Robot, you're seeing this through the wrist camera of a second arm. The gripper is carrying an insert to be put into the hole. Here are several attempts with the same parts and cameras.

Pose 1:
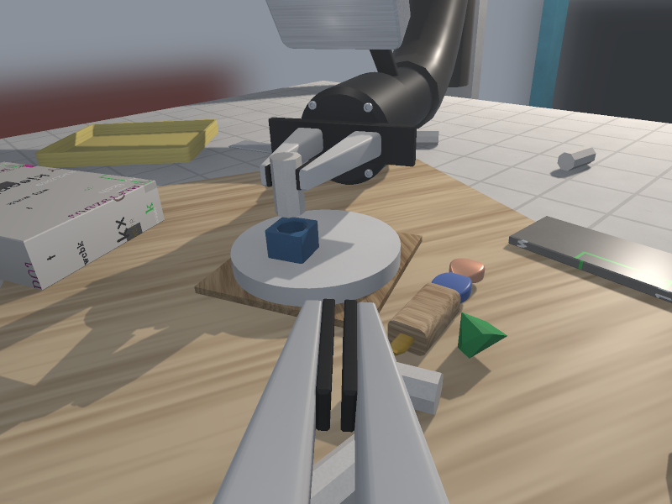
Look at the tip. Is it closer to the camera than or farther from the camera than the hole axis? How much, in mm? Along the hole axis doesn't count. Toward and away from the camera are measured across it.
closer, 0.2 mm
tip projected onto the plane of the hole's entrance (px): (291, 226)
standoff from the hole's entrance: 7.7 mm

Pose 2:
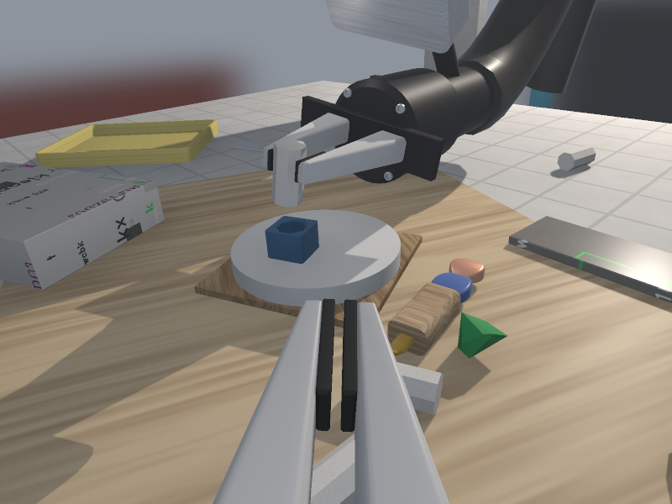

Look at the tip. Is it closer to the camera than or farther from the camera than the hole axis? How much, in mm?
closer, 2.0 mm
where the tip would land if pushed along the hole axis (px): (289, 227)
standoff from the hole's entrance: 14.6 mm

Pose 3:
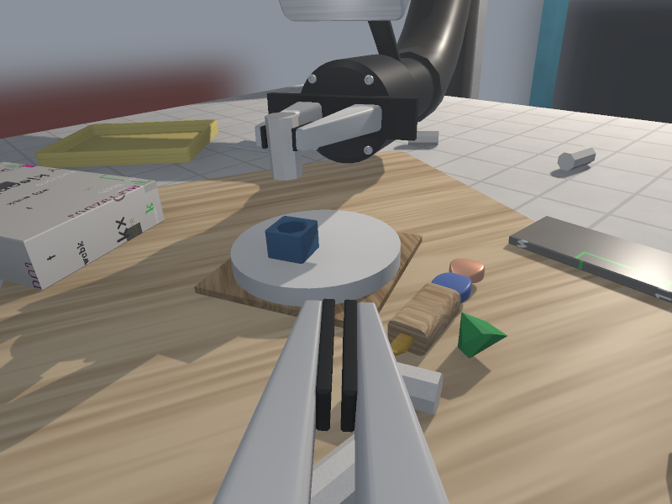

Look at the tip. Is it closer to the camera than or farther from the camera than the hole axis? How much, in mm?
farther, 0.1 mm
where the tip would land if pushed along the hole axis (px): (291, 225)
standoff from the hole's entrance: 26.3 mm

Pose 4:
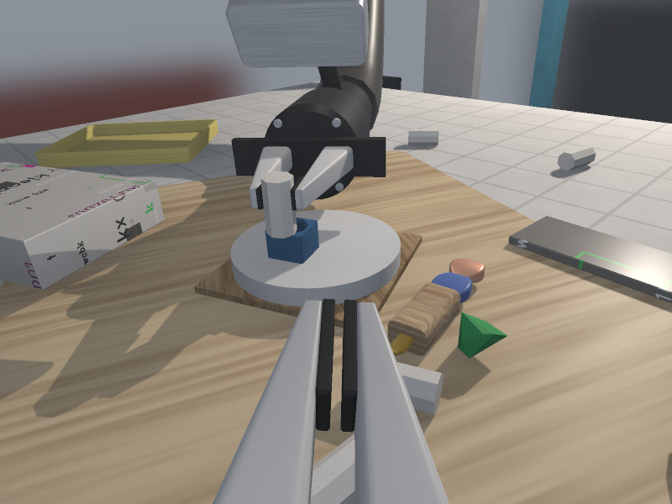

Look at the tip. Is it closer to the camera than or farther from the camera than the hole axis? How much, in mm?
closer, 6.8 mm
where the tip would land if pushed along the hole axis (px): (281, 232)
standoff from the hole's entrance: 0.8 mm

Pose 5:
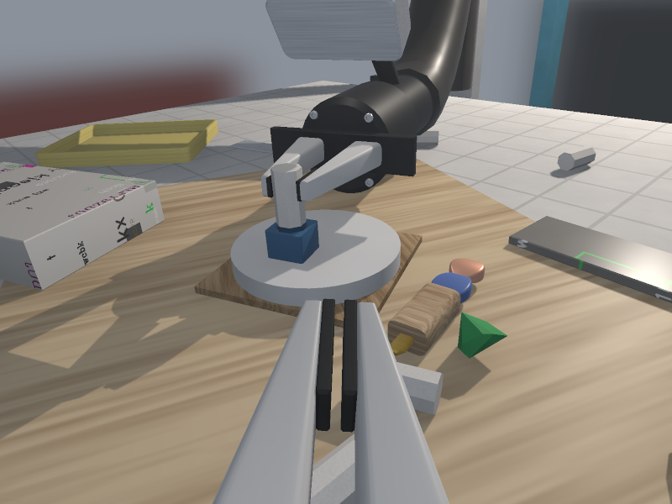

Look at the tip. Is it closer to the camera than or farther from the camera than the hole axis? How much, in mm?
0.0 mm
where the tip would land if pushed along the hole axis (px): (291, 225)
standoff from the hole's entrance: 2.2 mm

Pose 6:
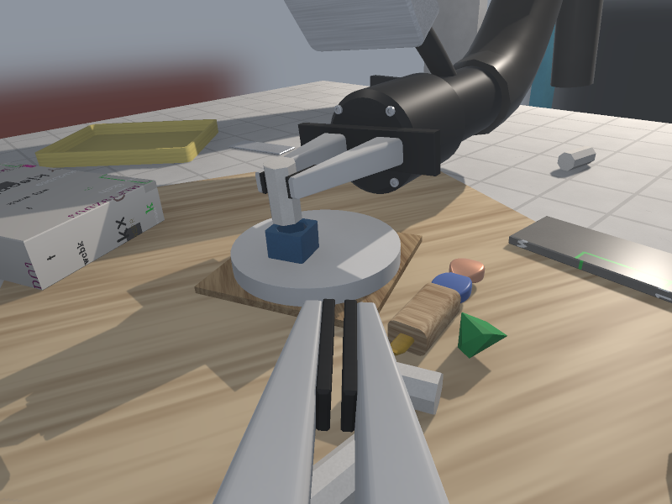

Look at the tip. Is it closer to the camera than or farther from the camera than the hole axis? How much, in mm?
closer, 8.3 mm
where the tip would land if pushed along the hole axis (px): (288, 233)
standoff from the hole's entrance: 7.9 mm

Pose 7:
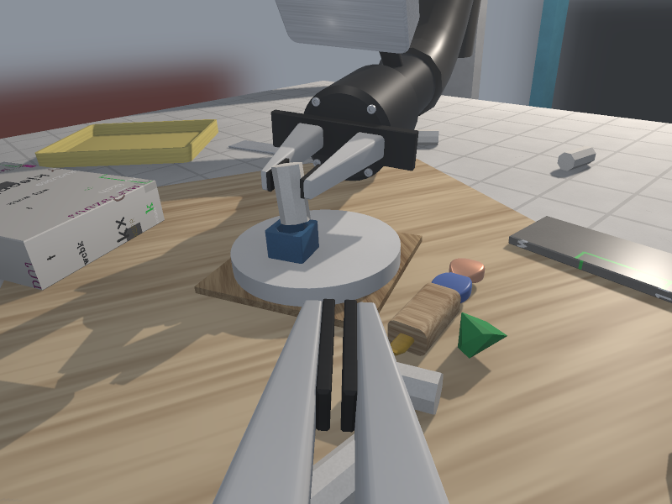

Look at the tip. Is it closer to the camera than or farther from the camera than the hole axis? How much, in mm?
closer, 0.9 mm
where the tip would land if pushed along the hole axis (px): (296, 226)
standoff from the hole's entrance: 2.8 mm

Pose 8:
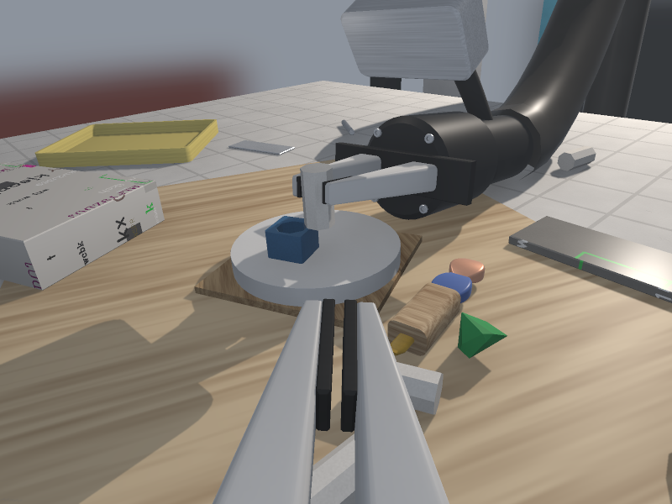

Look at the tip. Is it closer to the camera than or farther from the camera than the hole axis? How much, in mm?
closer, 8.2 mm
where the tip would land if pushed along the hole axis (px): (320, 230)
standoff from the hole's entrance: 3.8 mm
